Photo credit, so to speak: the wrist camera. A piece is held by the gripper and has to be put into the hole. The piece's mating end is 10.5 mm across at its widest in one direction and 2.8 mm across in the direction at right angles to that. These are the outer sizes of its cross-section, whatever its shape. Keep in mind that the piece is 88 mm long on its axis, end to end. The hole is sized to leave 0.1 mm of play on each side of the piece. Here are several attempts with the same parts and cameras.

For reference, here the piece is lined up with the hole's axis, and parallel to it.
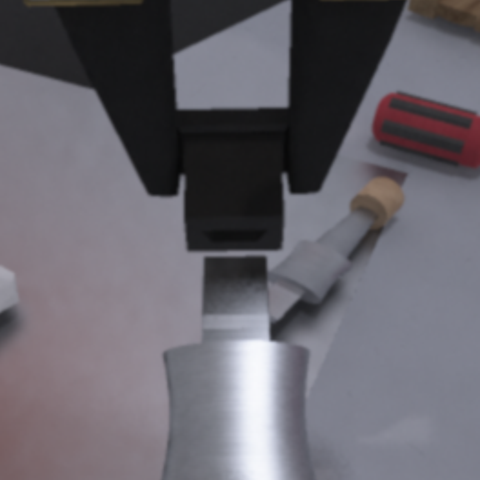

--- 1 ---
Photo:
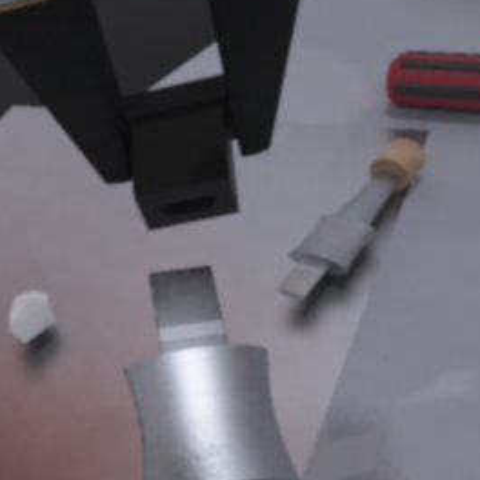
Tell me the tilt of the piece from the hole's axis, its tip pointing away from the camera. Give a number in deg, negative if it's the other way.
2
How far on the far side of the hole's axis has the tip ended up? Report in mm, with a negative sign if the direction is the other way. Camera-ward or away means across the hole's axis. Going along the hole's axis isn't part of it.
3.1
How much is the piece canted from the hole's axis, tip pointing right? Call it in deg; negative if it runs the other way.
-6
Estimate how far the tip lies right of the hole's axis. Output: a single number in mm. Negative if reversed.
-2.0
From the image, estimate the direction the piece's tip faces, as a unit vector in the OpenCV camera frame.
[-0.18, -0.85, 0.50]

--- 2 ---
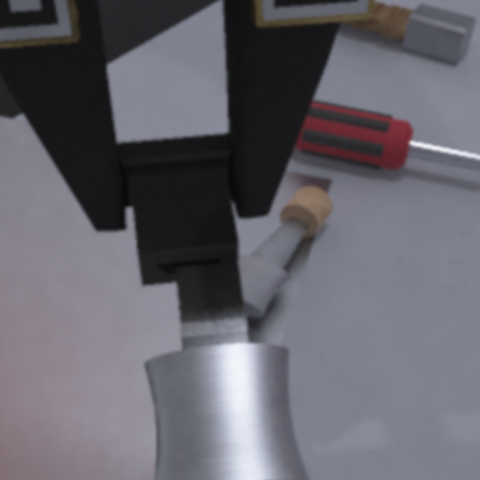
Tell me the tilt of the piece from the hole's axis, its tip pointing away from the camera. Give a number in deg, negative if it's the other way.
2
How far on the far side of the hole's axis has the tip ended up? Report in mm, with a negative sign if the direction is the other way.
1.0
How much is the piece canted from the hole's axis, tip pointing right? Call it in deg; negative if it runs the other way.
2
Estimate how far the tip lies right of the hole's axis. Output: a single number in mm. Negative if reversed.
2.8
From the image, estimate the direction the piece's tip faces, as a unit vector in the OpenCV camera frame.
[-0.10, -0.86, 0.49]

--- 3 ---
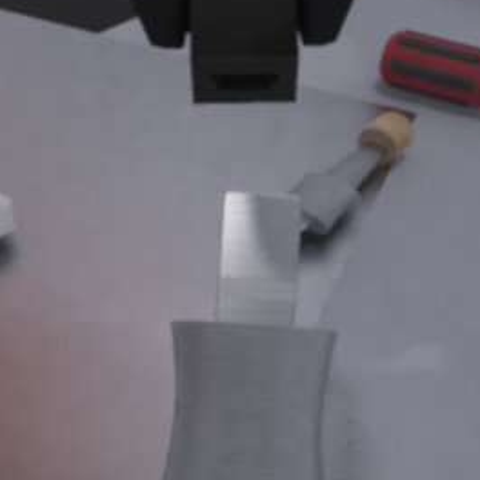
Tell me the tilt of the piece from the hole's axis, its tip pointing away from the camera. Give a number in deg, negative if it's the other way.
-27
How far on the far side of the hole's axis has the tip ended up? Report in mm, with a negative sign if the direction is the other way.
-4.0
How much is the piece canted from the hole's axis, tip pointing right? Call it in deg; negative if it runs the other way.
6
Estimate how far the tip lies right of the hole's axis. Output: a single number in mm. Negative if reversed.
2.1
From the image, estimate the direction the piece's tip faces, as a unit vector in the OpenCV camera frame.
[0.07, -1.00, -0.01]

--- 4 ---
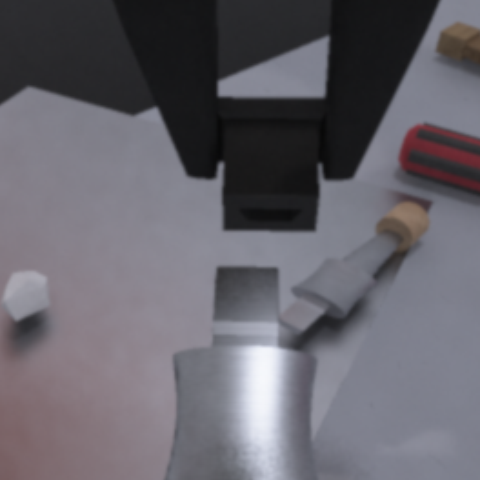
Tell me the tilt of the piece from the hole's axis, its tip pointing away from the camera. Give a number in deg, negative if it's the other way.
0
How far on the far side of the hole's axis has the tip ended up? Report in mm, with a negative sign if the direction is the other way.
1.6
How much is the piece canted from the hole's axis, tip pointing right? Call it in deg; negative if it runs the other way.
0
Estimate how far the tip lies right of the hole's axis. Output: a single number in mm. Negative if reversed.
-3.7
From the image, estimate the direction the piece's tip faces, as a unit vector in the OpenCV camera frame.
[0.03, -0.86, 0.51]

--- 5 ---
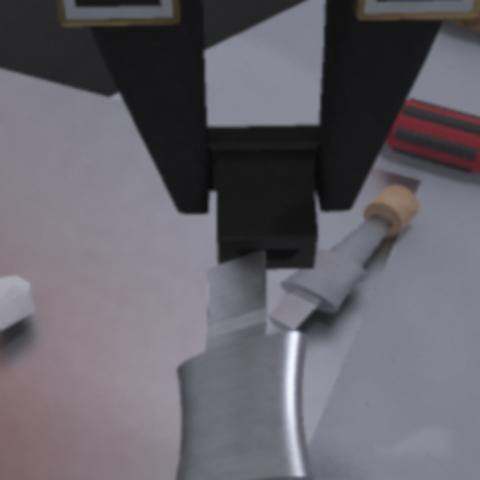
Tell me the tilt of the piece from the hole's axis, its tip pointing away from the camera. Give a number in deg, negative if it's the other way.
1
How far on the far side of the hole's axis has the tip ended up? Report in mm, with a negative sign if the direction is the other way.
-0.4
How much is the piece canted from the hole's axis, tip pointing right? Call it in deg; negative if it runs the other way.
1
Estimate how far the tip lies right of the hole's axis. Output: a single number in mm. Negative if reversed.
-4.4
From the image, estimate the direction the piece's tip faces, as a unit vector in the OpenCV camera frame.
[0.01, -0.88, 0.47]

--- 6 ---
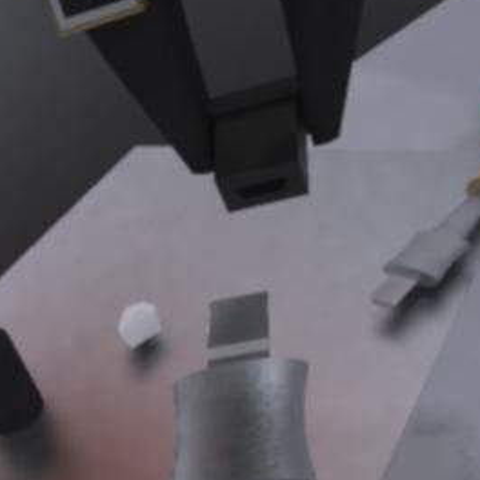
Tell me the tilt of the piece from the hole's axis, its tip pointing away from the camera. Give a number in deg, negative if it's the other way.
7
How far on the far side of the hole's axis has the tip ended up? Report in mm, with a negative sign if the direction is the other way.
2.5
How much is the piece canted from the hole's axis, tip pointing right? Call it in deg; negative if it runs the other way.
-1
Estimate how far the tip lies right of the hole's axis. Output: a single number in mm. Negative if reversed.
-3.8
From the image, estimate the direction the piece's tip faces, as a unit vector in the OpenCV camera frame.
[0.01, -0.77, 0.64]
